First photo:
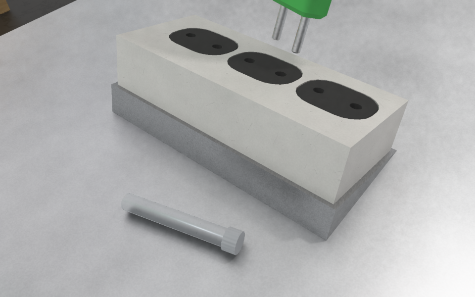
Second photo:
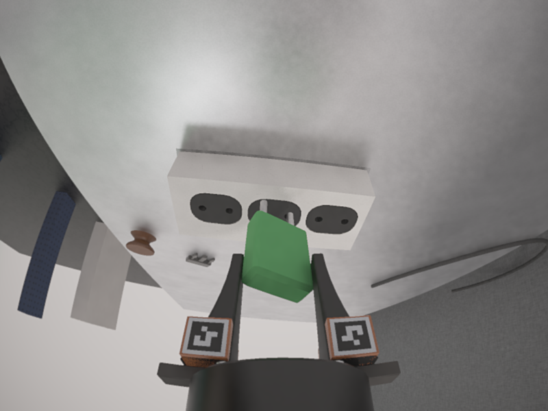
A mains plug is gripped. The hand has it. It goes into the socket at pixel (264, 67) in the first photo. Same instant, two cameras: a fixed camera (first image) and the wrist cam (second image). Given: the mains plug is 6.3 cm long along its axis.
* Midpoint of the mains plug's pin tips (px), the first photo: [285, 45]
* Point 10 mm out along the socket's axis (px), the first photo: [267, 47]
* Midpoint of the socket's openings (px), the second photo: [274, 215]
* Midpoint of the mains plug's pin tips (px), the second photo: [277, 208]
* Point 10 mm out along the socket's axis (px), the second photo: [273, 226]
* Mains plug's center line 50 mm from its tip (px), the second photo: [277, 268]
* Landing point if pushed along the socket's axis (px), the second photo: [277, 199]
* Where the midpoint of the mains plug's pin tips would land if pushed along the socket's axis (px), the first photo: [282, 60]
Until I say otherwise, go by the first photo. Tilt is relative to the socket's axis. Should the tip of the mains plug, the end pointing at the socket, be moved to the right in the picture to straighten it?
Yes
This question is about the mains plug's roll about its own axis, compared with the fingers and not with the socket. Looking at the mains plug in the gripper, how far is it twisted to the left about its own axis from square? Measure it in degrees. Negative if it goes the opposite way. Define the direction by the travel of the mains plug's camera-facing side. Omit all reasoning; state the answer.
+30
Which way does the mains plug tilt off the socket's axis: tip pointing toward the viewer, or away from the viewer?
Toward
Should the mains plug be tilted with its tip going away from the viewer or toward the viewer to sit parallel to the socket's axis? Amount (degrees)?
Away, 7°
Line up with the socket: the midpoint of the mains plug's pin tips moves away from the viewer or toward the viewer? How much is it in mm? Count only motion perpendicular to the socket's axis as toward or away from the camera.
Toward, 12.2 mm
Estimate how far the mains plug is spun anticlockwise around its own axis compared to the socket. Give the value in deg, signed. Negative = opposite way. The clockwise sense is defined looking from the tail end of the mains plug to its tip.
-25
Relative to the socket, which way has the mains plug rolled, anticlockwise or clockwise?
Clockwise
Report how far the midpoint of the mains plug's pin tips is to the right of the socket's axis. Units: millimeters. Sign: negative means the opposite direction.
+8.1
